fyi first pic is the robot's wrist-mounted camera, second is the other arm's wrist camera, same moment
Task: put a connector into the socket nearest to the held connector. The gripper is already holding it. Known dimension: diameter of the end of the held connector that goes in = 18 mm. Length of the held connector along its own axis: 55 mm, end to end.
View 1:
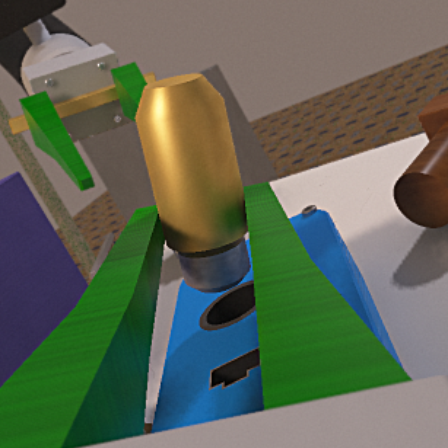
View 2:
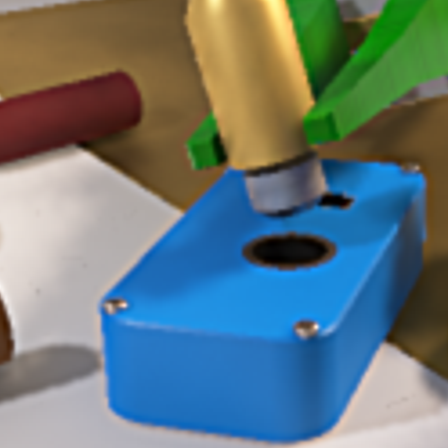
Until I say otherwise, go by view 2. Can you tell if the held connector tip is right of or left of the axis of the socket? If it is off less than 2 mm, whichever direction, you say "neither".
neither
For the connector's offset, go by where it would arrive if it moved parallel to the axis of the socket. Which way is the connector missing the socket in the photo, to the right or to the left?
It's missing it to the right.
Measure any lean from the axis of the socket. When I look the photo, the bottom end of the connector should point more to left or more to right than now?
left
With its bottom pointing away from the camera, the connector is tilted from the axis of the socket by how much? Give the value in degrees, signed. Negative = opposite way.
-7
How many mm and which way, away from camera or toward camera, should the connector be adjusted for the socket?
3.6 mm toward the camera.
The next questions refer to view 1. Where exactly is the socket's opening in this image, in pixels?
(235,303)
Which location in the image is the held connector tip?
(219,281)
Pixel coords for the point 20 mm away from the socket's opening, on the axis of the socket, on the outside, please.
(200,242)
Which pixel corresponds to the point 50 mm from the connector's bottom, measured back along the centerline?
(177,100)
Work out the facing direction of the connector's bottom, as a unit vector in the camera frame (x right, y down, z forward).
[0.20, 0.96, 0.21]
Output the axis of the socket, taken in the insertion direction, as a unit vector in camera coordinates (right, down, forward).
[0.47, 0.87, 0.16]
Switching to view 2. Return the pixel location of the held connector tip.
(293,208)
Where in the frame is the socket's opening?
(289,250)
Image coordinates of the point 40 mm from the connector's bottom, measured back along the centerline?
(244,42)
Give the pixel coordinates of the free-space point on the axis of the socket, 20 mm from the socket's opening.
(288,170)
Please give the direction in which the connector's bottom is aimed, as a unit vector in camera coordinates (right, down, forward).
[0.27, 0.90, 0.35]
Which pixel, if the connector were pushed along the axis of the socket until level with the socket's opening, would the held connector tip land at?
(293,244)
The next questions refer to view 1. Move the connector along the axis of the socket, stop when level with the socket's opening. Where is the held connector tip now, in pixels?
(235,309)
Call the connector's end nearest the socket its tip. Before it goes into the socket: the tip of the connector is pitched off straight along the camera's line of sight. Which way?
Away from the lens
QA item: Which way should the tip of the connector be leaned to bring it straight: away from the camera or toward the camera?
The tip should be leaned 6° toward the camera.
